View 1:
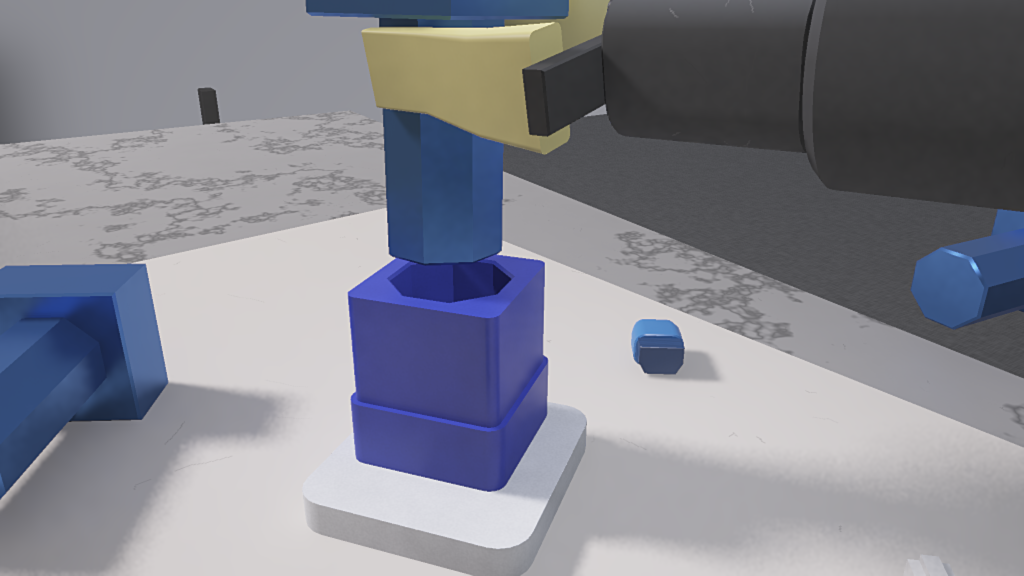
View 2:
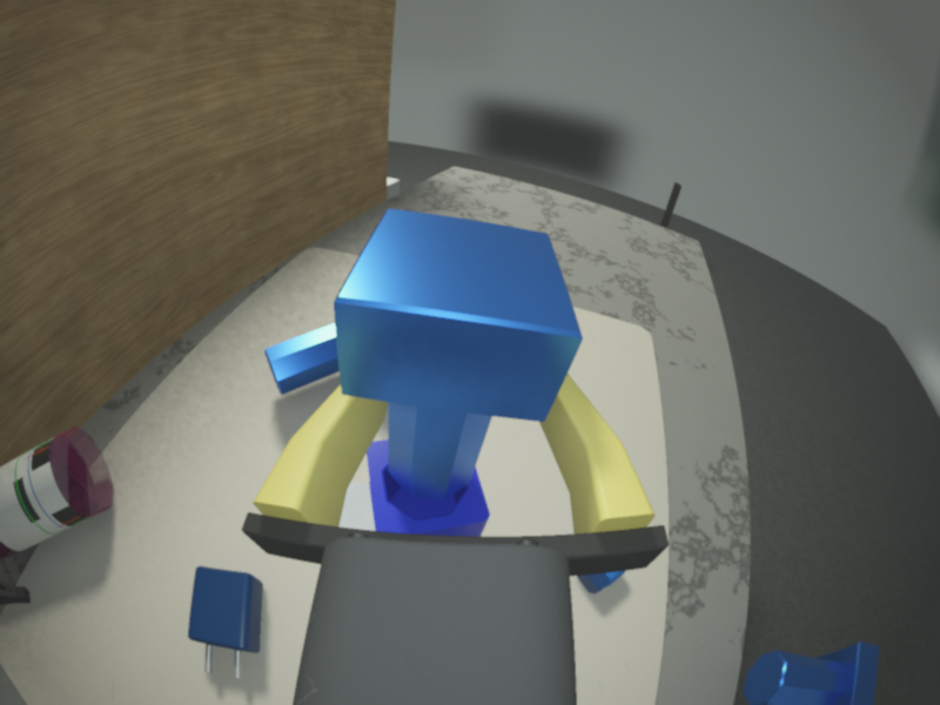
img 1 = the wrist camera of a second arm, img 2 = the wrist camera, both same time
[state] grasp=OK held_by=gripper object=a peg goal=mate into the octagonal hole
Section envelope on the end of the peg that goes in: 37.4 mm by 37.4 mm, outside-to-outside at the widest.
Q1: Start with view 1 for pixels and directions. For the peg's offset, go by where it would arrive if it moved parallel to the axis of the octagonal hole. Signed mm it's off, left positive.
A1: 2 mm
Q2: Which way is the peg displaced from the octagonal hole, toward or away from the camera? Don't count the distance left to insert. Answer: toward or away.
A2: away
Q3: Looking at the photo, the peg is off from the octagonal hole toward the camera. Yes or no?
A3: No
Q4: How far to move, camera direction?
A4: 4 mm toward the camera.
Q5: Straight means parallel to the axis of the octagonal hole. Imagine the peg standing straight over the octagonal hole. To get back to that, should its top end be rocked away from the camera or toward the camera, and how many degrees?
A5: Toward the camera, 3 degrees.
